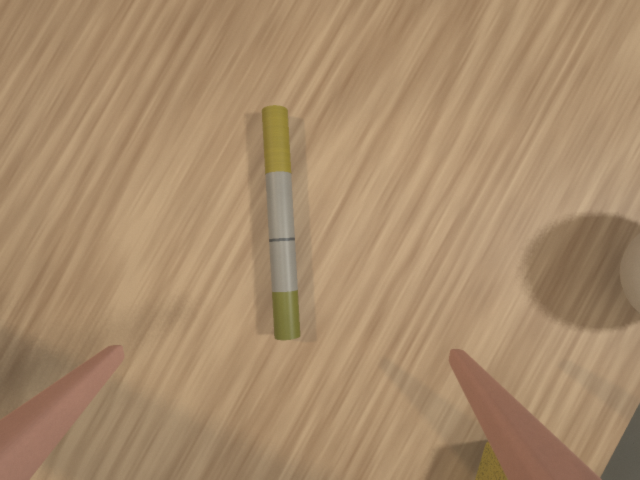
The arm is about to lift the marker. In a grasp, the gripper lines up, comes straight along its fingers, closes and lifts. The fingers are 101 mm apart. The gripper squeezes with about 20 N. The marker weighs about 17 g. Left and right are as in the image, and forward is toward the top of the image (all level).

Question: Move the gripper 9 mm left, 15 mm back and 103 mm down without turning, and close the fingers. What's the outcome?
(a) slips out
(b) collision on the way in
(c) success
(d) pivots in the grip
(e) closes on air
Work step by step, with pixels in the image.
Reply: Open fingertips: (205, 323) and (369, 325)
Their height above the table: 7 mm
Way in: clear.
The fingers overlap it by 10 mm from their tips.
Width at the pads: 15 mm
Once gripped, the pads press on it about 5° from head-on.
Weight: about 17 g
Center of mass: (281, 222)
The pads can hold that.
Answer: c
